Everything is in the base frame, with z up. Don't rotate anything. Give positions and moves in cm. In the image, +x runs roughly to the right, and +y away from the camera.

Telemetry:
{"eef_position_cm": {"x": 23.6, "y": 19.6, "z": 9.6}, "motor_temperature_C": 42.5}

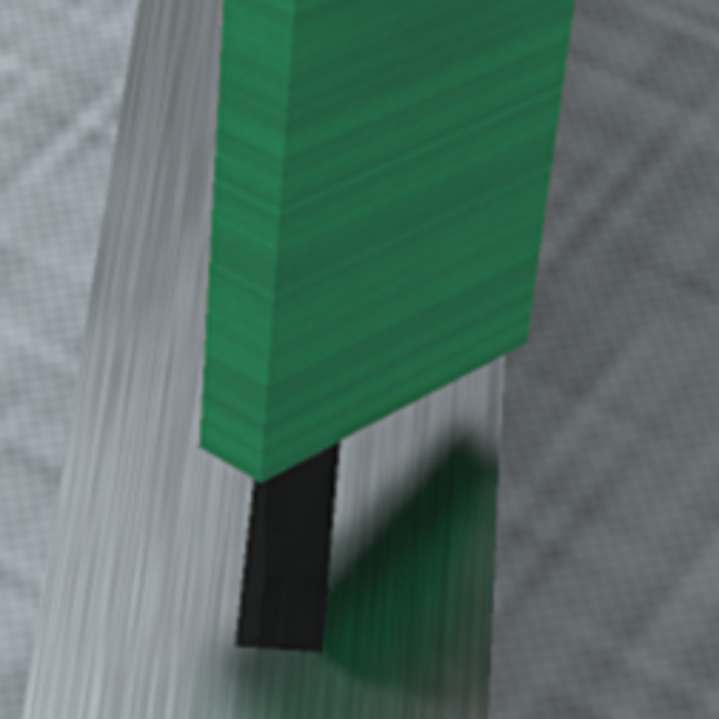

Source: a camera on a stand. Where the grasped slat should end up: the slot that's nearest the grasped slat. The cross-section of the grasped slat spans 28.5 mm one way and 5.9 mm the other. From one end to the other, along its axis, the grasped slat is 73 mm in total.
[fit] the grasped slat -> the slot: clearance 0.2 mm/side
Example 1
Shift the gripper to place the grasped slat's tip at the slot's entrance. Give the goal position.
{"x": 23.1, "y": 19.5, "z": 8.6}
